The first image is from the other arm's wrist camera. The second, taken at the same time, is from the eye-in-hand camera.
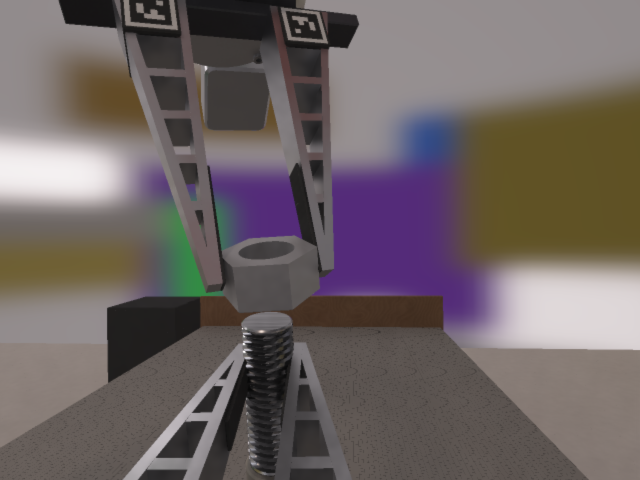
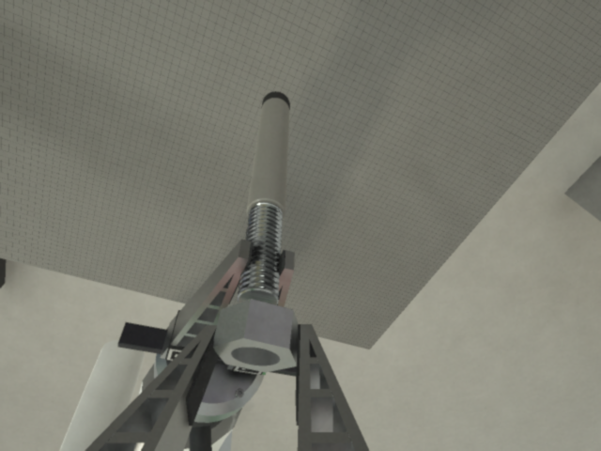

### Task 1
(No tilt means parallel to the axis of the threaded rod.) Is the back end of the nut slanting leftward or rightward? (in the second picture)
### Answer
It slants leftward.

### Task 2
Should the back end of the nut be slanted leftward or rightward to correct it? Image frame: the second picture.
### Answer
It should be slanted rightward.

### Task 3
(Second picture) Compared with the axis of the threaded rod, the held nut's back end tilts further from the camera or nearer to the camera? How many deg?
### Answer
6° further

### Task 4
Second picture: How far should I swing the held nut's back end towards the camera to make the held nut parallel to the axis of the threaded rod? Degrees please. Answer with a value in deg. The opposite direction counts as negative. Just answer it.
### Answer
6

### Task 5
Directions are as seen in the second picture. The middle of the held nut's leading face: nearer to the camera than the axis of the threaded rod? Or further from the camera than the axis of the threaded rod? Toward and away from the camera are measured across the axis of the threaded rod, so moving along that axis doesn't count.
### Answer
Nearer
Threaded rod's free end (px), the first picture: (266,320)
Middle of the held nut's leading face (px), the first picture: (271,292)
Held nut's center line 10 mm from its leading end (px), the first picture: (267,261)
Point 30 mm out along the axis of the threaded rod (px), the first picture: (262,222)
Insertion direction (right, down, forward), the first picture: [0.03, 0.98, 0.18]
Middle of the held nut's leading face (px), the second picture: (261,318)
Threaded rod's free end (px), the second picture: (257,301)
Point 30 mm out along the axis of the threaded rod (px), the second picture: (250,382)
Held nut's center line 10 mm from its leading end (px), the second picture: (257,346)
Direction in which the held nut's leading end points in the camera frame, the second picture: [0.09, -0.76, 0.64]
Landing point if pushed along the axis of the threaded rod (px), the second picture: (263,299)
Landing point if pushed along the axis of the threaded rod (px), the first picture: (272,317)
